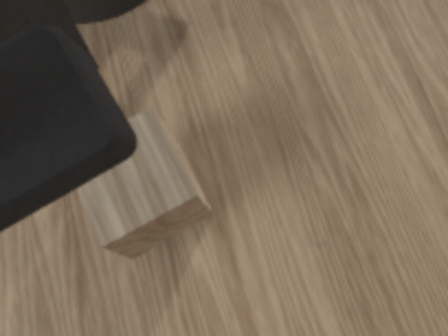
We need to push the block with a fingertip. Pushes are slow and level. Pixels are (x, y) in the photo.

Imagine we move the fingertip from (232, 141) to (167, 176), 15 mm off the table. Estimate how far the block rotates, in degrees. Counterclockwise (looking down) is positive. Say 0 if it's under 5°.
0
